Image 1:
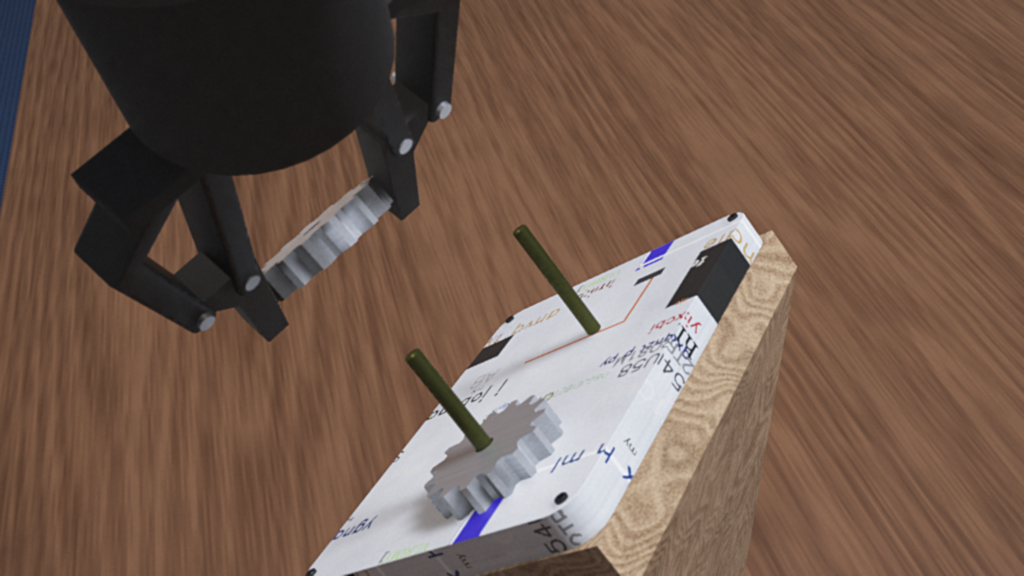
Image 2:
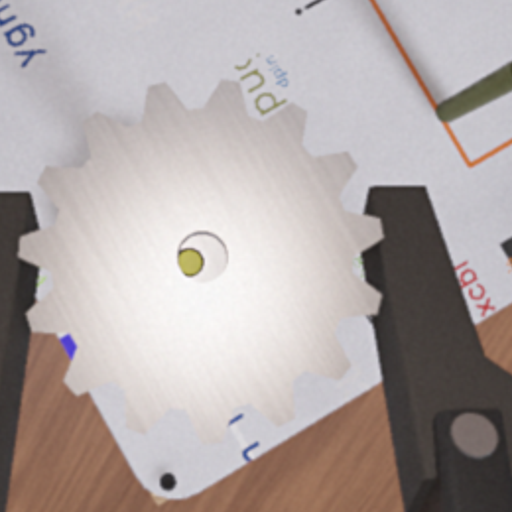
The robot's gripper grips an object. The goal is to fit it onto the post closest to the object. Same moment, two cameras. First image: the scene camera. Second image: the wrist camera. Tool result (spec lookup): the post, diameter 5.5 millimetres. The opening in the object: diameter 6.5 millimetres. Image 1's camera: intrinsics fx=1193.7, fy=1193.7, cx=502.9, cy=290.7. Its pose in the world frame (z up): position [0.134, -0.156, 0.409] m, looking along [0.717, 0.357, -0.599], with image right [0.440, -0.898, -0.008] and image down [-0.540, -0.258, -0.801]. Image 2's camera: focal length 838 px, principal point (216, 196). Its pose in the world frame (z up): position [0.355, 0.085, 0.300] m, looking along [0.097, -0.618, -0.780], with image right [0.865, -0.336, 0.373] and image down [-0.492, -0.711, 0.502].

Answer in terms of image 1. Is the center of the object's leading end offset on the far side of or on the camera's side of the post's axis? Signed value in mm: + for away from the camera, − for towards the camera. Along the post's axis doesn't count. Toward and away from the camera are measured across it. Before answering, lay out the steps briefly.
Leading end at (332, 252), post at (411, 353)
Gap along the axis ≈ 36.9 mm
Pushed straight on, it lands at (412, 352)
Its miss has a component of 0.2 px away from the camera
Scale that way ≈ 0.74 px/mm
Offset = 0.2 / 0.74 = 0.3 mm
Answer: 0.3
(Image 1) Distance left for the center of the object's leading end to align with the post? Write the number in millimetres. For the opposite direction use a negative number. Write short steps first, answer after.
Leading end at (332, 252), post at (411, 353)
Gap along the axis ≈ 36.9 mm
Pushed straight on, it lands at (412, 352)
Its miss has a component of 1.6 px right
Scale that way ≈ 3.47 px/mm
Offset = 1.6 / 3.47 = 0.5 mm
Answer: 0.5
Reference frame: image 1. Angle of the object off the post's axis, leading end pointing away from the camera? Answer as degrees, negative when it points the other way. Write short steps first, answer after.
If it were straight, the object would be seen about 84° from end-on
It's seen about 85° from end-on
Its rear end leans 85 - 84 = 1° away from the camera, so its leading end points towards the camera
Answer: -1
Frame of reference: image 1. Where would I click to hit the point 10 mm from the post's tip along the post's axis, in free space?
(390, 326)
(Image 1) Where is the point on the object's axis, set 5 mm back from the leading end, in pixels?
(321, 239)
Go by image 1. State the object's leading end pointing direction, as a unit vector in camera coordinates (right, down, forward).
[0.64, 0.74, 0.21]
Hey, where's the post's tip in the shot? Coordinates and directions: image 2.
(189, 262)
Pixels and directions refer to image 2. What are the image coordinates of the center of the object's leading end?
(202, 259)
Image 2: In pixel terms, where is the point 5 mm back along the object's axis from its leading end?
(202, 257)
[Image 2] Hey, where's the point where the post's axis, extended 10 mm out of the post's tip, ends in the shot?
(191, 262)
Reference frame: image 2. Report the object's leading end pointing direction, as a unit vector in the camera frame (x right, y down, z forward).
[-0.02, 0.11, 0.99]
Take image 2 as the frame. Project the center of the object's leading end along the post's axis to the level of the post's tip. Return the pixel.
(192, 261)
